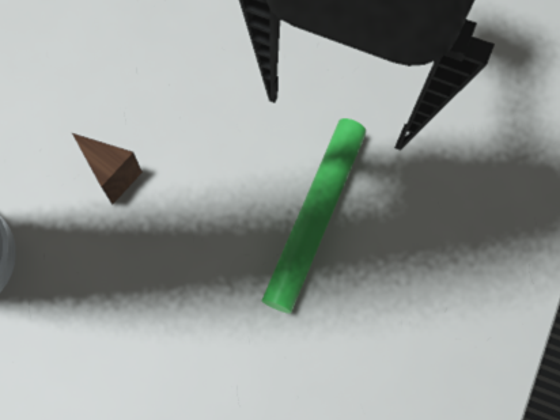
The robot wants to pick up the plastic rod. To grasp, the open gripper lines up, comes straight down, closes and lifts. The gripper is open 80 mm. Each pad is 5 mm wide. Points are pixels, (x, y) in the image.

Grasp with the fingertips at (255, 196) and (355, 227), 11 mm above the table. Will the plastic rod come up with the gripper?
Yes.
